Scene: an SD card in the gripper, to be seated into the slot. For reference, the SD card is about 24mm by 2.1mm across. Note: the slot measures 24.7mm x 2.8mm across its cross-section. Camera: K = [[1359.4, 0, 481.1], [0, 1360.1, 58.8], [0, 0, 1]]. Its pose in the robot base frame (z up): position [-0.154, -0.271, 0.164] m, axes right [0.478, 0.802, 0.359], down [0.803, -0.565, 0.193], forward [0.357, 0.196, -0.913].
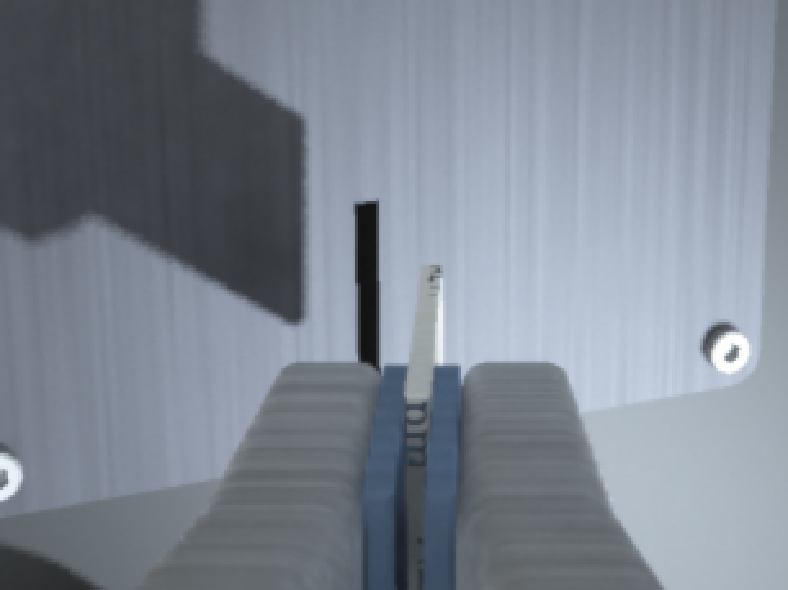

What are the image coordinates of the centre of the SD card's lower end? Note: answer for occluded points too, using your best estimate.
(432, 374)
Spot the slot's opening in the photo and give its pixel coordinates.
(367, 303)
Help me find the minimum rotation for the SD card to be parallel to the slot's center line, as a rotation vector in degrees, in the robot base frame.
[-17, 12, 0]
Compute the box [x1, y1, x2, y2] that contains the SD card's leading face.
[421, 264, 443, 481]
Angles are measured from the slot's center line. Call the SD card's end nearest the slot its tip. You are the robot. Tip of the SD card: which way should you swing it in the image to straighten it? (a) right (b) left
b
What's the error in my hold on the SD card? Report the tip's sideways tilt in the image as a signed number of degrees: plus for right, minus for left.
21°
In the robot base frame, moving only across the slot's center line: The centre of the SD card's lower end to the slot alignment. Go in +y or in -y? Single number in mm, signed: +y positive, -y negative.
-0.7
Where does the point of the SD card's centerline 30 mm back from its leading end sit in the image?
(419, 521)
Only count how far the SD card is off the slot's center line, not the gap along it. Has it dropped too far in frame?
Yes
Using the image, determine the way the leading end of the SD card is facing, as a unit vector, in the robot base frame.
[0.21, 0.29, -0.93]
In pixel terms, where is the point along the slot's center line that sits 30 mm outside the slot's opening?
(456, 414)
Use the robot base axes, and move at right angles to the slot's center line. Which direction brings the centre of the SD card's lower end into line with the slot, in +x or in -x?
-x
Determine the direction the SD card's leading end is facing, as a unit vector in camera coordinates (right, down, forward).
[0.00, -0.18, 0.98]
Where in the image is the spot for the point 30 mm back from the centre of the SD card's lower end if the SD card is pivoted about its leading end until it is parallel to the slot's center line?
(548, 518)
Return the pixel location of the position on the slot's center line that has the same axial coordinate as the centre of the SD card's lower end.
(417, 366)
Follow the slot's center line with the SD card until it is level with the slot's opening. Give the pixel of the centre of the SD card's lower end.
(381, 311)
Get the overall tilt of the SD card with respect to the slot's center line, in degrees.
21°
